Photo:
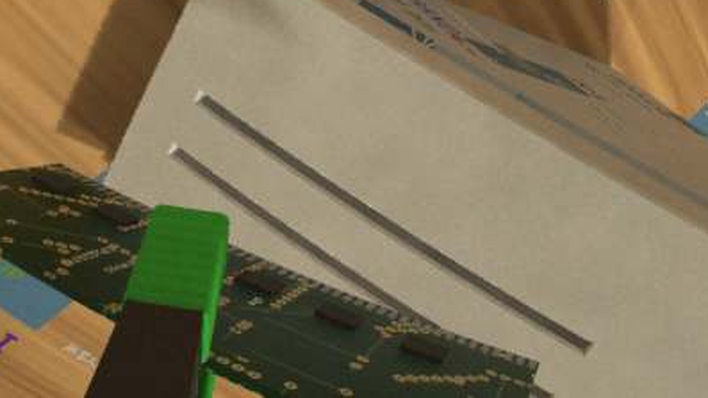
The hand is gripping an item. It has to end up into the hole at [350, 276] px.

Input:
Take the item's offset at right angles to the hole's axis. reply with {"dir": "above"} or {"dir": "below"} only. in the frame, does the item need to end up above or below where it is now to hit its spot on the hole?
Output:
{"dir": "below"}

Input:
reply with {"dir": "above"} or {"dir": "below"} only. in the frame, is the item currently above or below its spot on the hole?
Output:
{"dir": "above"}

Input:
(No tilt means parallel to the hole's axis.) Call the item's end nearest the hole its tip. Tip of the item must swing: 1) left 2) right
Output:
2

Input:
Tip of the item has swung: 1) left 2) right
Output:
1

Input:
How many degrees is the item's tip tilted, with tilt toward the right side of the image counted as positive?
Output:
-2°

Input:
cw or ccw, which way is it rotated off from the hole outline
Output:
ccw

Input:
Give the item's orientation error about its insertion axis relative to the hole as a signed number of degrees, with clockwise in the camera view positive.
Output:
-14°

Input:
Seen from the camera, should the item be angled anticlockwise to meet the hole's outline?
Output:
No

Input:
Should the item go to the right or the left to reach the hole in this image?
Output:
The right

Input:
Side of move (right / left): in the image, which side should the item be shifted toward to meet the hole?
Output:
Right

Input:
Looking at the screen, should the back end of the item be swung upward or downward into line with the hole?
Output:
downward

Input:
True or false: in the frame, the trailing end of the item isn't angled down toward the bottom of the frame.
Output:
True

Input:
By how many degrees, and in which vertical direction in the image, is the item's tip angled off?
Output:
5° down
